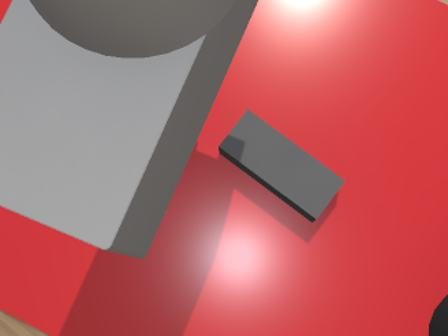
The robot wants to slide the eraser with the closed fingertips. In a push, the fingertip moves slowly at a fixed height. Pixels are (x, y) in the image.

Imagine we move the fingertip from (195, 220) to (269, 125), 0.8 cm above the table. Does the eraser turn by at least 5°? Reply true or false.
true
